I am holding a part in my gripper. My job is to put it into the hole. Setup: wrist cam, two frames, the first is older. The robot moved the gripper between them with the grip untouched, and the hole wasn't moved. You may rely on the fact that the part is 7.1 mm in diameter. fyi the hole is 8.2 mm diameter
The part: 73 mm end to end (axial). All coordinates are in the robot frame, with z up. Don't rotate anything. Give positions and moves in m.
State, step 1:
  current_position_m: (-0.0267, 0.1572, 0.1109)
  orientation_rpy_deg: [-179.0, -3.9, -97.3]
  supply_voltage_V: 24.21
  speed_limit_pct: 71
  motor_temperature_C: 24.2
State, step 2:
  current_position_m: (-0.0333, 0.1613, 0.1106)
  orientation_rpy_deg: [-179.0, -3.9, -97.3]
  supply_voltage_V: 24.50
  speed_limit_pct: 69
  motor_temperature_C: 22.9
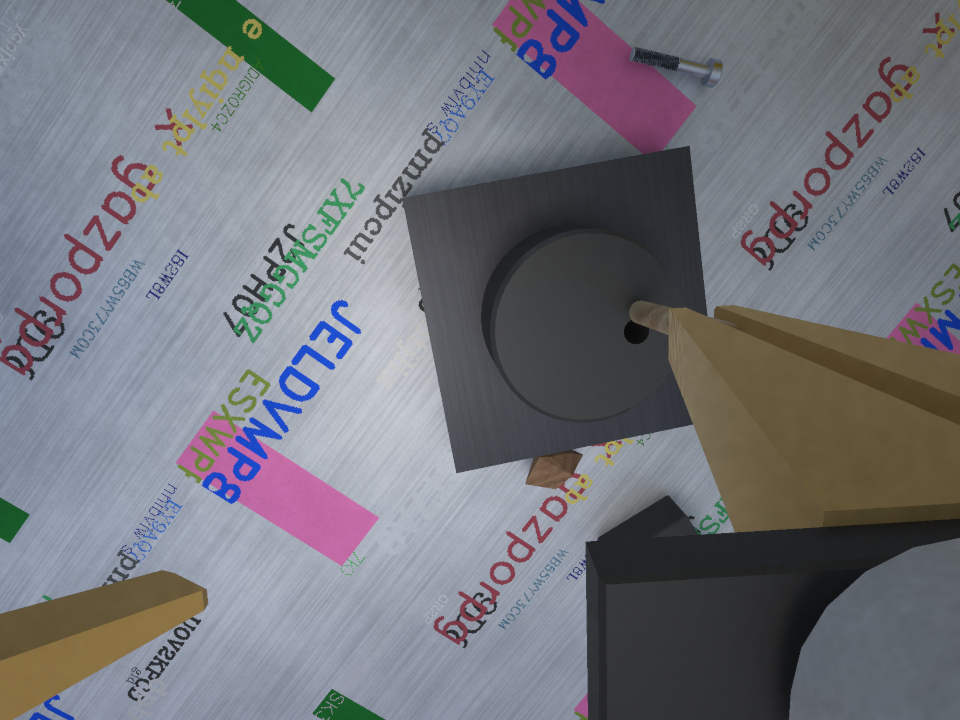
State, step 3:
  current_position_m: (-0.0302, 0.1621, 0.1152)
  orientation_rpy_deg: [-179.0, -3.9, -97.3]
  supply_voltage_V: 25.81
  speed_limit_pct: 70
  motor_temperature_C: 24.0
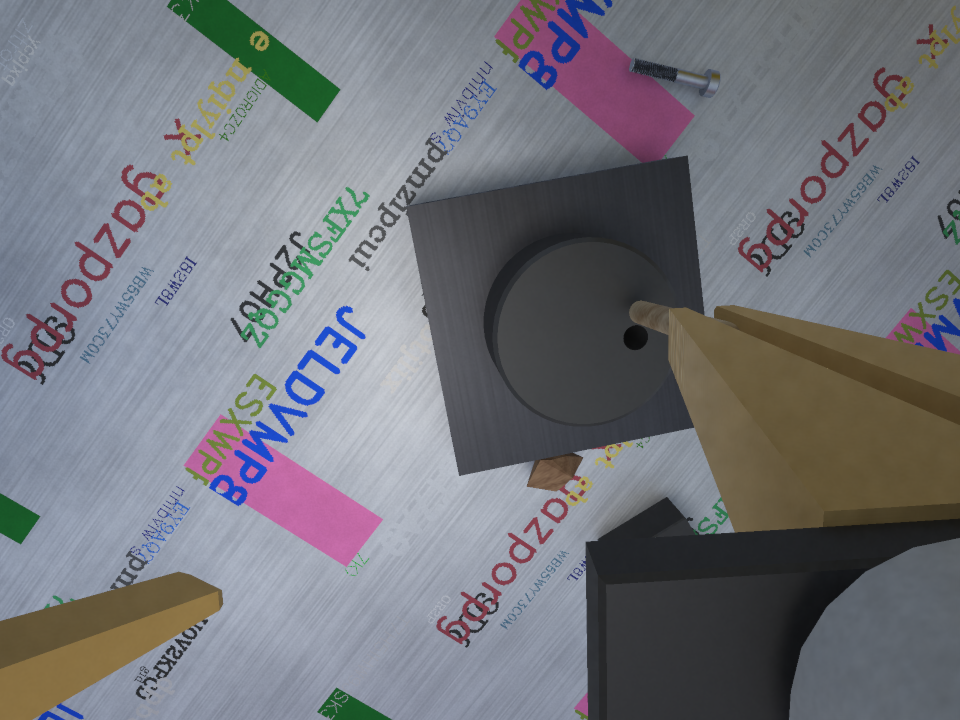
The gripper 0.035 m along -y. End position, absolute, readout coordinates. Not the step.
(-0.0302, 0.1271, 0.1152)

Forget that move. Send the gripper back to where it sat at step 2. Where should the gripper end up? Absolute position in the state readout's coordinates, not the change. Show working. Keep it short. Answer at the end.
Now at (-0.0302, 0.1621, 0.1152)
Move by (-0.0031, -0.0008, -0.0046)
x: -0.0302 - 0.0031 = -0.0333
y: 0.1621 - 0.0008 = 0.1613
z: 0.1152 - 0.0046 = 0.1106
=> (-0.0333, 0.1613, 0.1106)

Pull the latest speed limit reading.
70%
